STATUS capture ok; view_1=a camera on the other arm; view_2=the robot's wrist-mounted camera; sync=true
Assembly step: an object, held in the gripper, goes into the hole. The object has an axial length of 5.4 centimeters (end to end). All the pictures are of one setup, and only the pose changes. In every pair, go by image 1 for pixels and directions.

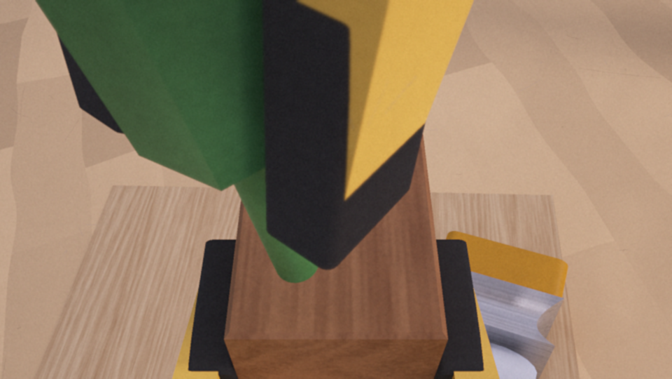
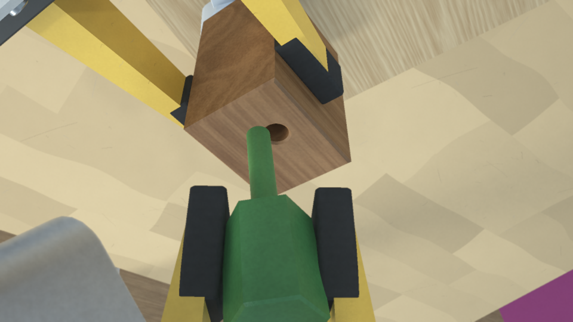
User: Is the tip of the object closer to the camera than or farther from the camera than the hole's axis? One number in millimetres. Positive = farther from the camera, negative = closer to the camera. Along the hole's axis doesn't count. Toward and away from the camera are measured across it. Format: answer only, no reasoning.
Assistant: -8.4
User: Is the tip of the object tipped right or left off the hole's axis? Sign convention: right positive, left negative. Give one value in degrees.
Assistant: +8
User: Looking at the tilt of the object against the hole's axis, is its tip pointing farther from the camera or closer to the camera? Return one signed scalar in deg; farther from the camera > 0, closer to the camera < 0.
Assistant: +1
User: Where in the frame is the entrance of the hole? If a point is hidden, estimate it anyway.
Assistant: (306, 239)

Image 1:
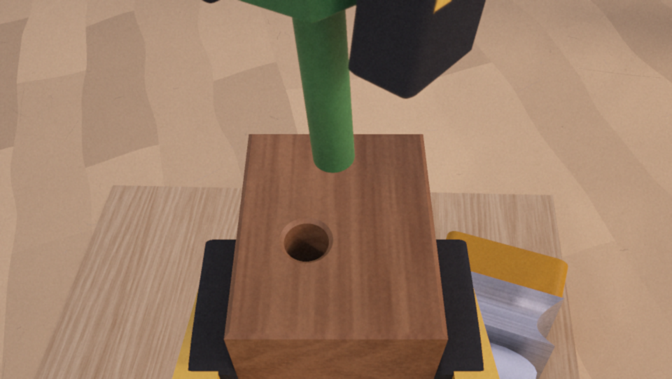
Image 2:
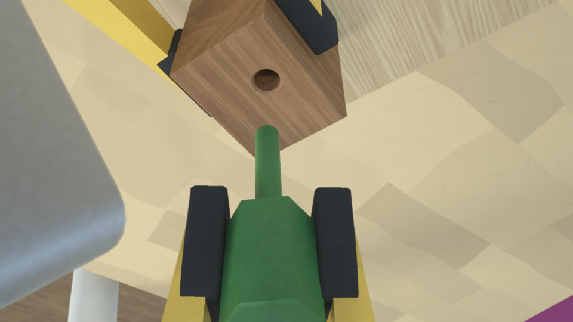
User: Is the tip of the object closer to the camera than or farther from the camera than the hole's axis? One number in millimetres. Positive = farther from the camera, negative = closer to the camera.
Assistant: +6.1
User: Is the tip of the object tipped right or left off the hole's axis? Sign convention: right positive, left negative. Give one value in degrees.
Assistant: +4
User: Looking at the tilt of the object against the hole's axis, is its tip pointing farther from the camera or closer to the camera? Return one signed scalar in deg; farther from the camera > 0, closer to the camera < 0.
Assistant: 0
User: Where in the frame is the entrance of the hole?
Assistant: (306, 239)

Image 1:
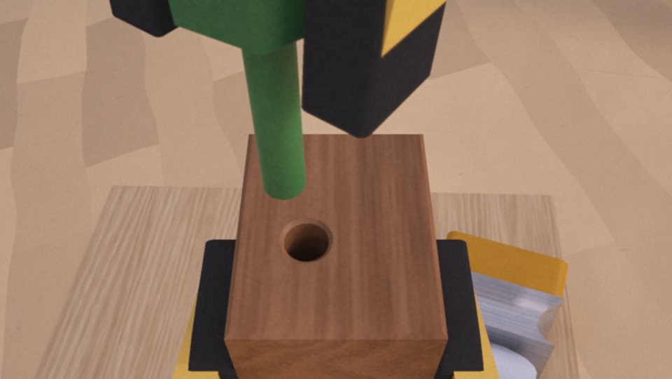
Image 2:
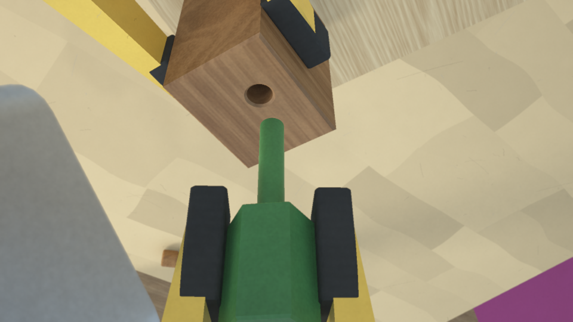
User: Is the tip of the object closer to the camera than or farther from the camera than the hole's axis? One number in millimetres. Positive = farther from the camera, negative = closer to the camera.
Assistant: +2.4
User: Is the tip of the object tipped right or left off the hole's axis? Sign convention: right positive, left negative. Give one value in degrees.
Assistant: 0
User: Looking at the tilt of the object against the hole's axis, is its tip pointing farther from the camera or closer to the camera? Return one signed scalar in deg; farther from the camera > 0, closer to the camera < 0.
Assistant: 0
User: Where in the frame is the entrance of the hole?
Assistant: (306, 239)

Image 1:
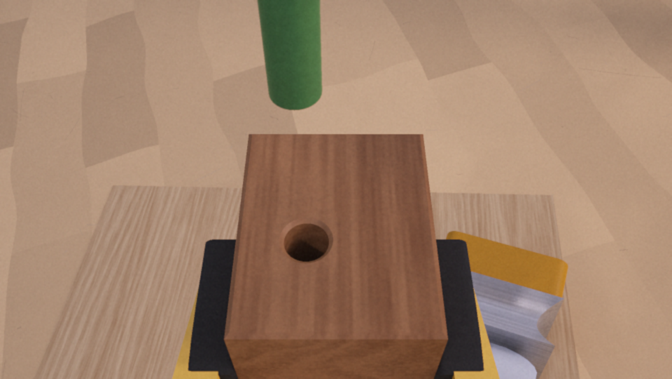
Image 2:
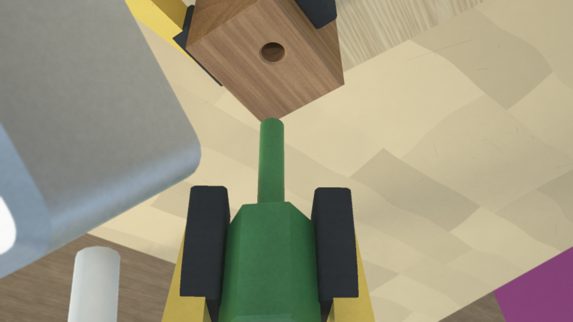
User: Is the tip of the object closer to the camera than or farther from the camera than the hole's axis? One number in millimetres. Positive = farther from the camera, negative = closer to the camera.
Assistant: 0.0
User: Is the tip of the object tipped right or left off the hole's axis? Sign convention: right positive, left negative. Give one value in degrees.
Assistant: 0
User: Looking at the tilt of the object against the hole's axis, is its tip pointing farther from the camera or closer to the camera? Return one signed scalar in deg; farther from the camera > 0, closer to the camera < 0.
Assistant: 0
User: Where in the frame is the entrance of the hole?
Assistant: (306, 239)

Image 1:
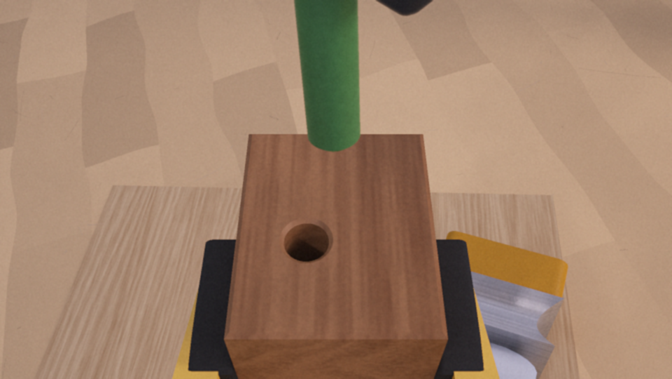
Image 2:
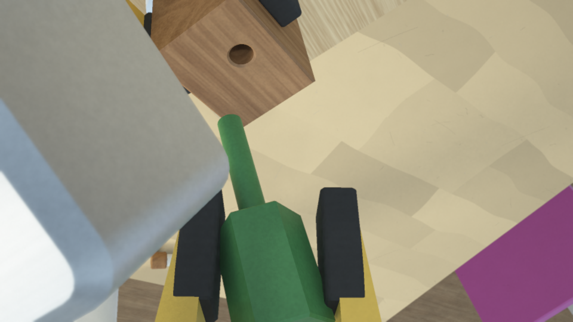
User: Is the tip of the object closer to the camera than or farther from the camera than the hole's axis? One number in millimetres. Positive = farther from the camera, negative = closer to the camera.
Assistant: -3.6
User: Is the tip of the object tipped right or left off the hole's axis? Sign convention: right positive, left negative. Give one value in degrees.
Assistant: +2
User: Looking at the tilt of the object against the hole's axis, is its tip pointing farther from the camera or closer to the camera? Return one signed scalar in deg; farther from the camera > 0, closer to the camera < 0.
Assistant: -8
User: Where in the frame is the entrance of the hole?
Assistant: (306, 239)

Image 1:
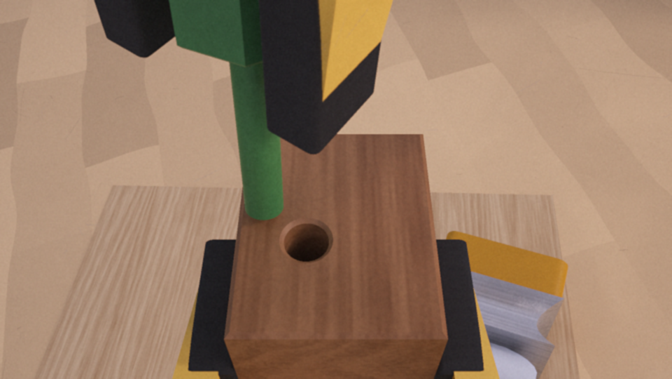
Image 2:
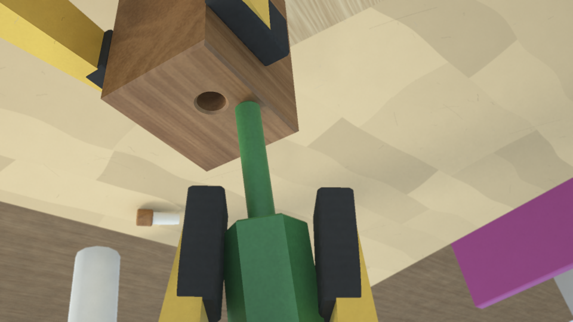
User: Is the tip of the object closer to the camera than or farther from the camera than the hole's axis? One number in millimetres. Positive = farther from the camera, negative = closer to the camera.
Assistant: +6.0
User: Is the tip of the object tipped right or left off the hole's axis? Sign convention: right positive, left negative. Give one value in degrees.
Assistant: -3
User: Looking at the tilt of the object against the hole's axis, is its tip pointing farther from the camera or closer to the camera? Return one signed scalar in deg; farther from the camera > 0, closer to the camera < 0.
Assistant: -10
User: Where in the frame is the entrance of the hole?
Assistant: (306, 239)
